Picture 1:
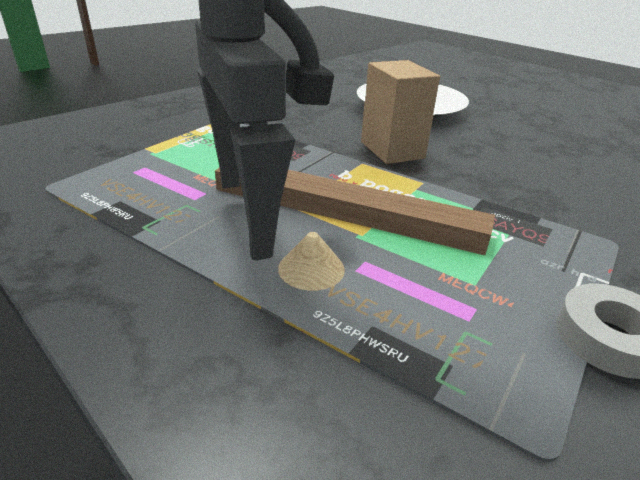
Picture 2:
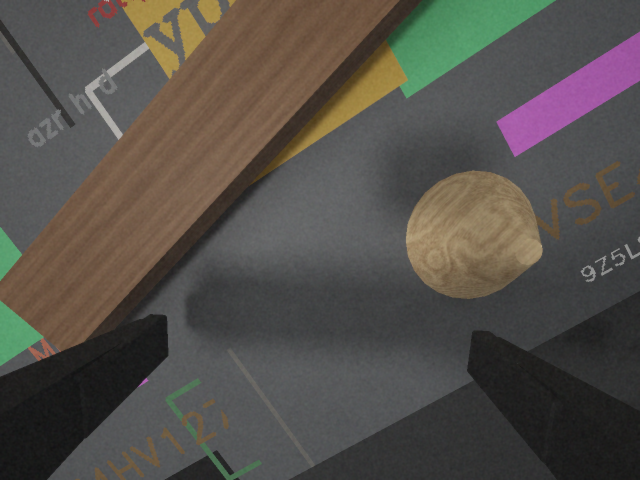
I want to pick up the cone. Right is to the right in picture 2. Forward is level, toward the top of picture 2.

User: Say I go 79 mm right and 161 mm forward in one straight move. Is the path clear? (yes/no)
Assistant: no
